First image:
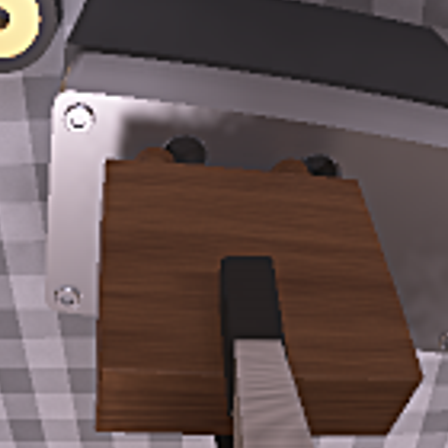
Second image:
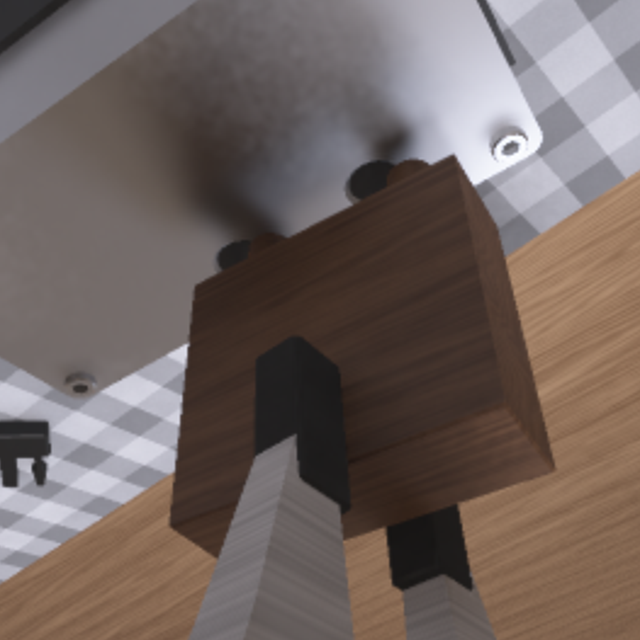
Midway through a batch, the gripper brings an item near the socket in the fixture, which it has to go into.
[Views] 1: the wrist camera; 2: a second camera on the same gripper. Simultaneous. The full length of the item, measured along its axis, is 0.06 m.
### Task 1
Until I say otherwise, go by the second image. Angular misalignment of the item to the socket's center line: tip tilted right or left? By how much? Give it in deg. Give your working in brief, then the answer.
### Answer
Tip at [338, 214]
50 mm back along its center line: [351, 440]
If it were straight, that would be at [402, 452]
The difference has a component of 46.6 px left
At about 7.09 px/mm, that's 46.6 / 7.09 = 6.6 mm
Its rear end leans asin(6.6 / 50) = 8° that way, so its tip points right
Answer: 8° right

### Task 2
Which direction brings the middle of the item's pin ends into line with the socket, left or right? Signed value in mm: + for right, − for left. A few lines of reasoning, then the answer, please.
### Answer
Tip at [338, 214], socket at [306, 224]
Gap along the axis ≈ 1.9 mm
Pushed straight in, it lands at [336, 207]
Its miss has a component of 33.6 px right
Scale that way ≈ 5.59 px/mm
Offset = 33.6 / 5.59 = 6.0 mm
Answer: -6.0

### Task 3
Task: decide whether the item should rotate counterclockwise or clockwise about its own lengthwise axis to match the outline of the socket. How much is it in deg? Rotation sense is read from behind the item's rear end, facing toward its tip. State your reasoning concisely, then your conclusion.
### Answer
Across its tip, its midline runs from [253, 257] to [432, 166]
Matched to the socket, that would run from [253, 257] to [432, 167]
So it's rolled about 0°
Answer: 0°

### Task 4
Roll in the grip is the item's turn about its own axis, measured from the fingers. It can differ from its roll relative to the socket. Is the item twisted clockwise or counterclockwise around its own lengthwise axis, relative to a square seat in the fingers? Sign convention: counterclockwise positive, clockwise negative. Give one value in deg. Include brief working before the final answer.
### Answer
Across its tip, its midline runs from [253, 257] to [432, 166]
Square in the fingers, that would run from [262, 265] to [424, 156]
So it's rolled about 8° clockwise
Answer: -8

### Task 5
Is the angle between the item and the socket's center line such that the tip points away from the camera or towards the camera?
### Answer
away

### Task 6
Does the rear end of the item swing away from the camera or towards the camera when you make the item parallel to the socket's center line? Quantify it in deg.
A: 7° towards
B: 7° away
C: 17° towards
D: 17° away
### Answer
B

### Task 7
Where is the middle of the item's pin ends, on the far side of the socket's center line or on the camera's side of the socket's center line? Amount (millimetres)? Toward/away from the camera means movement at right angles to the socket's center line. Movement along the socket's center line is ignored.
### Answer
2.2 mm to the camera's side

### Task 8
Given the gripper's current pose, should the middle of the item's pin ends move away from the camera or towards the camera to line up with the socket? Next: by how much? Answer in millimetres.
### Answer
2.2 mm away
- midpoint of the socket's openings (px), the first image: [251, 166]
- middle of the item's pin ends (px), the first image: [222, 166]
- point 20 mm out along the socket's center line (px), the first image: [259, 216]
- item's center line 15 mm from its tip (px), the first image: [229, 213]
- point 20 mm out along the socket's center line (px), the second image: [325, 307]
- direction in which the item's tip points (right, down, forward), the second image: [-0.01, -0.77, 0.64]
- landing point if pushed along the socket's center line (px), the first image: [221, 162]
